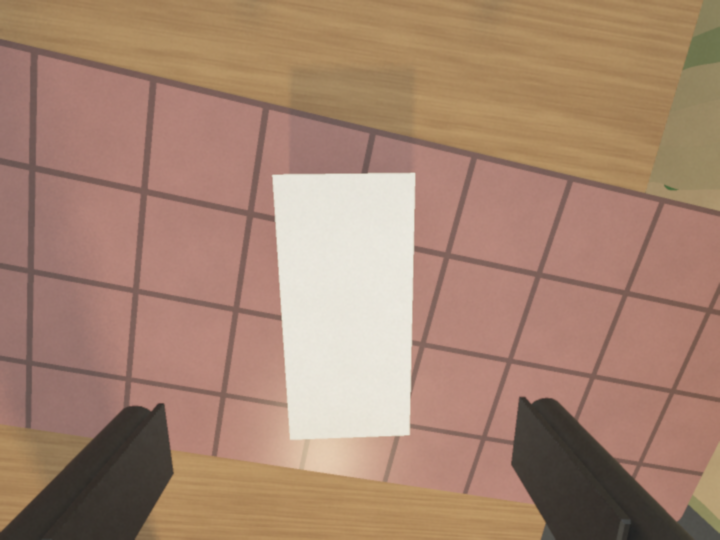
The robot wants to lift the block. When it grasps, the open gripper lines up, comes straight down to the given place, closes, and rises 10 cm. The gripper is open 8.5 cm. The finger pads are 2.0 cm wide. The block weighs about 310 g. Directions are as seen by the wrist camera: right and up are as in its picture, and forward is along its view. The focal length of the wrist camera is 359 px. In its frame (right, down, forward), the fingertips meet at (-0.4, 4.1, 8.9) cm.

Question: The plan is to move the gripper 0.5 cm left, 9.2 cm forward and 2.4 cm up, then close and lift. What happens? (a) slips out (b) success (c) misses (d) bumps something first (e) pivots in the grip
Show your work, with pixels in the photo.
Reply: Open fingertips: (258, 304) and (427, 303)
Their height above the table: 2.8 cm
Way in: clear.
The fingers overlap it by 1.8 cm from their tips.
Width at the pads: 5.9 cm
Once gripped, the pads press on it head-on.
Weight: about 310 g
Center of mass: (347, 301), 0.1 cm horizontally from the middle of where it's gripped
The pads can hold that.
Answer: b
